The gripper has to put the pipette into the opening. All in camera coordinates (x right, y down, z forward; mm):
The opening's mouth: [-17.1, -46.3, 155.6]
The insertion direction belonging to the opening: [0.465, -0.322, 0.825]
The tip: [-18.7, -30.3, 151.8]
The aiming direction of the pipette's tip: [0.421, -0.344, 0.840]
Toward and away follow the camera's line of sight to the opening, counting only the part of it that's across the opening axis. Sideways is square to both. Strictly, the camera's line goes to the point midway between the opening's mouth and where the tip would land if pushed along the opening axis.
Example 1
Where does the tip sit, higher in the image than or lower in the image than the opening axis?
Lower
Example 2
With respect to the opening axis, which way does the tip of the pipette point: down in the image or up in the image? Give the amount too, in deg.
Up, 1°
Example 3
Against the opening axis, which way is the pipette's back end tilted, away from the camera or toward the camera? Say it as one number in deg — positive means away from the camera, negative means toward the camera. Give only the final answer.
-3
